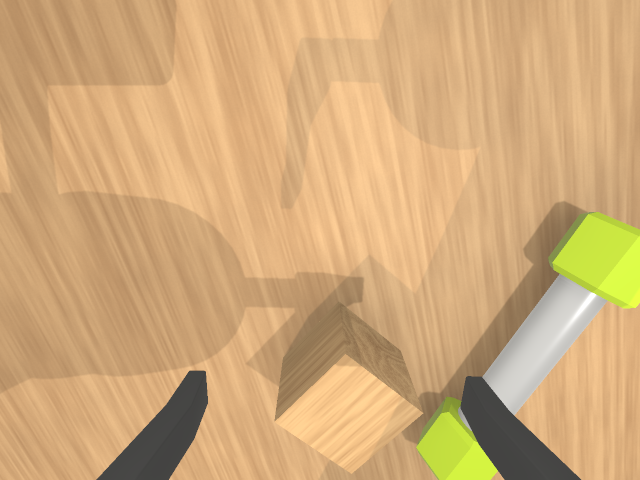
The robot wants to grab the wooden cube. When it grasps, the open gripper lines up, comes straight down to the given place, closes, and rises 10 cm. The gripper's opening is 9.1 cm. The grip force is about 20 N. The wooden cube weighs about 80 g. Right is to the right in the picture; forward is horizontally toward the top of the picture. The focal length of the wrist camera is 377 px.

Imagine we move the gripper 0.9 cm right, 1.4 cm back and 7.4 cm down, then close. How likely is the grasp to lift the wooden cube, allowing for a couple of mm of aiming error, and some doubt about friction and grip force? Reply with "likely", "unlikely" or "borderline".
unlikely

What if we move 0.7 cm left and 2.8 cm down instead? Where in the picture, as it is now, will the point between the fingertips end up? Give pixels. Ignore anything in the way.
(315, 344)

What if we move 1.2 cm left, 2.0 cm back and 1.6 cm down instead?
(303, 402)

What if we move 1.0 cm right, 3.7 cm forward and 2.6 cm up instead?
(382, 340)

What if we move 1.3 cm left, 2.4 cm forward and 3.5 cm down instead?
(302, 286)

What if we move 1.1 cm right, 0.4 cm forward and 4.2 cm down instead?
(356, 319)

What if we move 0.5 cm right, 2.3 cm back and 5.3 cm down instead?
(339, 355)

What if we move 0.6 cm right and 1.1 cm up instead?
(354, 413)
